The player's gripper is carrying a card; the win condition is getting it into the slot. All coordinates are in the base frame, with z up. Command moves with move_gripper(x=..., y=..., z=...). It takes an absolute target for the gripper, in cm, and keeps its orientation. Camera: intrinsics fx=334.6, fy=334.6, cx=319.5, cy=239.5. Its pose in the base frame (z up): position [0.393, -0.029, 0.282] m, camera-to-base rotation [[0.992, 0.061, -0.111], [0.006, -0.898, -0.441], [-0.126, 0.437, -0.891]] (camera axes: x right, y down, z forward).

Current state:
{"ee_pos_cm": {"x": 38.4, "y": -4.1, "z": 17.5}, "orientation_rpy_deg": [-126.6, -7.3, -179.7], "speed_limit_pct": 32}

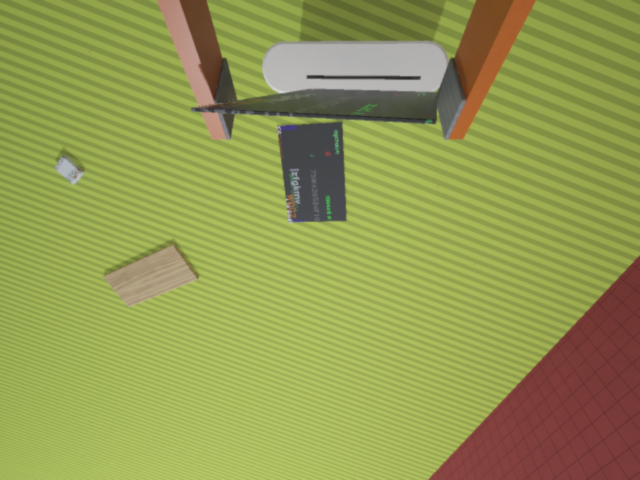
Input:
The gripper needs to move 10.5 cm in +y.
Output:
move_gripper(x=38.4, y=6.4, z=17.5)
